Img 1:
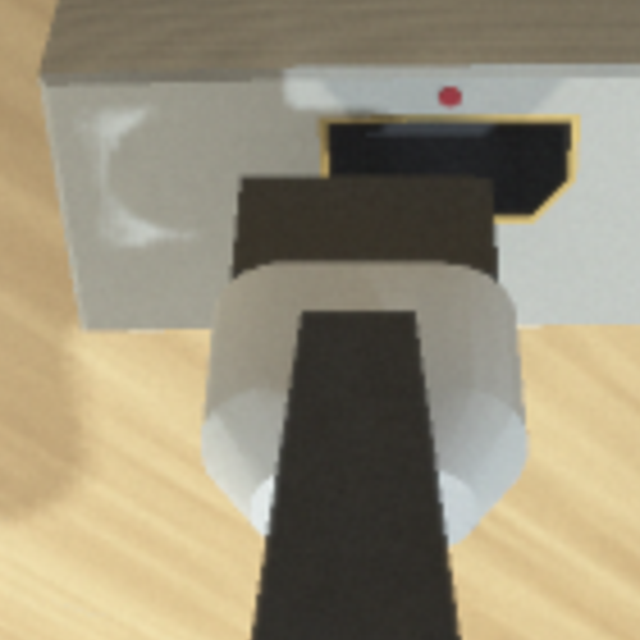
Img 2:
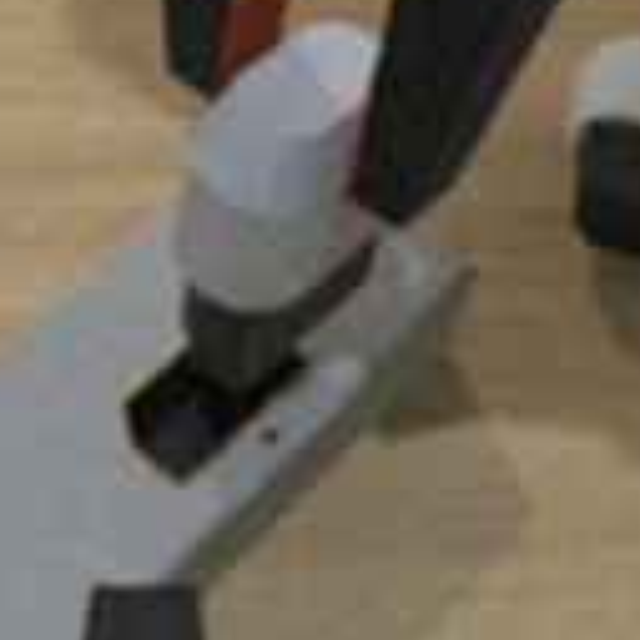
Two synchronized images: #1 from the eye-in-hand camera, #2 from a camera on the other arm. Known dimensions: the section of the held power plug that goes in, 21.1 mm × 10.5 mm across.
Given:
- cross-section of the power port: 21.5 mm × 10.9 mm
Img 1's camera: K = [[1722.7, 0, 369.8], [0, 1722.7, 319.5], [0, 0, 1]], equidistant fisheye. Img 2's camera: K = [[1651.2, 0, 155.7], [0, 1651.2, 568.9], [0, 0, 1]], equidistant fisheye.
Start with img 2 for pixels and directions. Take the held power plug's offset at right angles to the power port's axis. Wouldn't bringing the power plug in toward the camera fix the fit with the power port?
Yes
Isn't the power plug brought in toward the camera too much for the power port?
No
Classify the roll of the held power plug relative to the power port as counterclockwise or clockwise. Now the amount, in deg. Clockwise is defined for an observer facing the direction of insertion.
clockwise, 2°
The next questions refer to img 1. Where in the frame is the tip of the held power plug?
x=365, y=222
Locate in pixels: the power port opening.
x=449, y=170
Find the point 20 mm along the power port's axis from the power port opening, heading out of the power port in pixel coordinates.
x=457, y=322
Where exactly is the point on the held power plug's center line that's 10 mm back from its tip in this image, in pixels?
x=364, y=300
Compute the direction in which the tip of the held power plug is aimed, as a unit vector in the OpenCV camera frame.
[0.00, -0.68, 0.74]
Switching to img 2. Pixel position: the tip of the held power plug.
x=265, y=308
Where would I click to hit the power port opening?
x=208, y=391
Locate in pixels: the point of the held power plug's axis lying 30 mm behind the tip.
x=310, y=100
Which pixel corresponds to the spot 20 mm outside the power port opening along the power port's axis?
x=230, y=269
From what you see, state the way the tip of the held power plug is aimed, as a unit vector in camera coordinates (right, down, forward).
[-0.08, 0.48, 0.87]
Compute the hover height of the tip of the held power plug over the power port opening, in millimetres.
7.6 mm
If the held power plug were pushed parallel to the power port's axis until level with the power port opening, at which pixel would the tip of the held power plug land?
x=256, y=352
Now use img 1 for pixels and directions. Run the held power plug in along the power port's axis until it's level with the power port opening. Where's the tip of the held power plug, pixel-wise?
x=365, y=168
